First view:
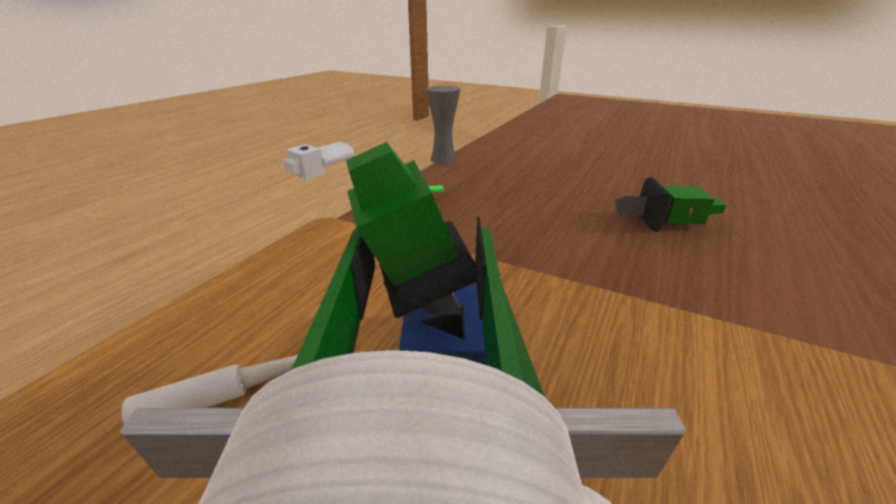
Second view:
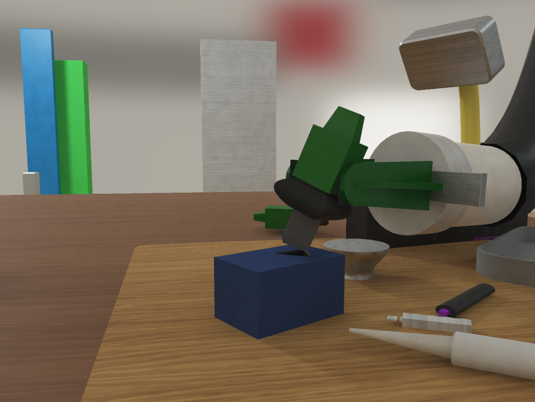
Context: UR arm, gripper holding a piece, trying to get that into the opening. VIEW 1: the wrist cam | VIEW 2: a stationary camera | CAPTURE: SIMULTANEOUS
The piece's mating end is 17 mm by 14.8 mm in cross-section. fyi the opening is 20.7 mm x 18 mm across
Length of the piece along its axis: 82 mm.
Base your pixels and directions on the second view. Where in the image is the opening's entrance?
(297, 252)
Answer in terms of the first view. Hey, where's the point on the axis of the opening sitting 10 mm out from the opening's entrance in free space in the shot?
(448, 303)
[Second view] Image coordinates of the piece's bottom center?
(293, 245)
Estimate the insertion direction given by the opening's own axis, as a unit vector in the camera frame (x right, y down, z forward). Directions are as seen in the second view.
[0.00, 0.99, 0.12]
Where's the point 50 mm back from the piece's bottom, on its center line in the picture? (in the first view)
(406, 229)
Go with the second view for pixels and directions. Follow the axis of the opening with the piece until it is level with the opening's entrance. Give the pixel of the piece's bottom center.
(293, 253)
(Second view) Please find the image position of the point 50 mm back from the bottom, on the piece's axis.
(328, 165)
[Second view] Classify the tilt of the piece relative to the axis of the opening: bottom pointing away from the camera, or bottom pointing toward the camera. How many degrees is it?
away, 4 degrees
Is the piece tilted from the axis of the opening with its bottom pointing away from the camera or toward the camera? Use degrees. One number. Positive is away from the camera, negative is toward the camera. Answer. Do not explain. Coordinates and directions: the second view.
4
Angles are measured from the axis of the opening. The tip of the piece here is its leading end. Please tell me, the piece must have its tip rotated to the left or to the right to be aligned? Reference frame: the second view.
To the right.
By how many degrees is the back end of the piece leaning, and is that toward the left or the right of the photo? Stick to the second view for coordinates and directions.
22°, toward the right.
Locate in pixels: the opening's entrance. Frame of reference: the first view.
(448, 321)
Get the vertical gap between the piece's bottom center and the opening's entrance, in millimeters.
5.0 mm
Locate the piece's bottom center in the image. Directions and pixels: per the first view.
(447, 307)
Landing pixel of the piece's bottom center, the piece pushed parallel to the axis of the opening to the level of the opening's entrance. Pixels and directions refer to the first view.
(447, 316)
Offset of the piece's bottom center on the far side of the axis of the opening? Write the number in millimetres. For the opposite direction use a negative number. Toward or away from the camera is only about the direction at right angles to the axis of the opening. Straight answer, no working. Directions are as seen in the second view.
-2.6
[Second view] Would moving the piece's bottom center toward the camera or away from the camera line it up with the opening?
away
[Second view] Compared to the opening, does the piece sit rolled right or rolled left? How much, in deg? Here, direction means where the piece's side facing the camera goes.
right, 16 degrees
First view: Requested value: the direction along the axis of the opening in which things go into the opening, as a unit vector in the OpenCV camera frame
[0.00, 0.85, 0.53]
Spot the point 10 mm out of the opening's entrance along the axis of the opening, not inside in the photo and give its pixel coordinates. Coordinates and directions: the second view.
(297, 235)
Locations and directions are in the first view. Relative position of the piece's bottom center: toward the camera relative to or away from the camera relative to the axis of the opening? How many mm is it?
away, 3.4 mm
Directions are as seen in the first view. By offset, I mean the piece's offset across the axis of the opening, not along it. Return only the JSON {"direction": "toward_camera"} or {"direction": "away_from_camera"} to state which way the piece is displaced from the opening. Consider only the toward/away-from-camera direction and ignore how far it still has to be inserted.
{"direction": "away_from_camera"}
